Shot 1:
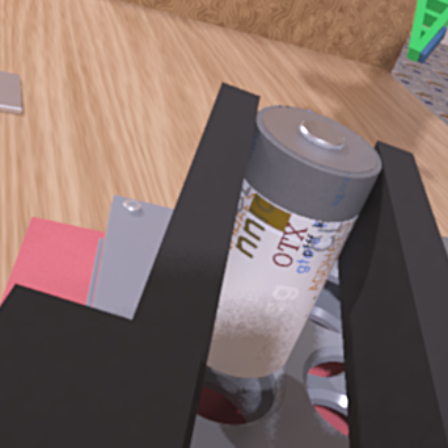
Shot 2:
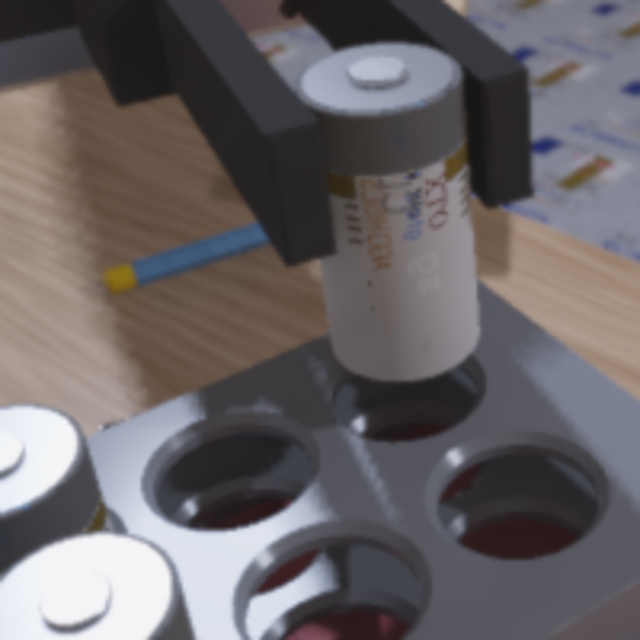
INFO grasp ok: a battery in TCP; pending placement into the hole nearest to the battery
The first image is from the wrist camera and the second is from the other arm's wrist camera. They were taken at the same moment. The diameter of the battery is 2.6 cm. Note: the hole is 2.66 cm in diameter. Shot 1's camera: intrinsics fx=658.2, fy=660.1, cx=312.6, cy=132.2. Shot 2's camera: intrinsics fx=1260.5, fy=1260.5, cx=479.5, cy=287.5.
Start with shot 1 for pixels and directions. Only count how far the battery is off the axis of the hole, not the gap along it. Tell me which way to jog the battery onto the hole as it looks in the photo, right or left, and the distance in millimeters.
Right, 1.4 millimeters
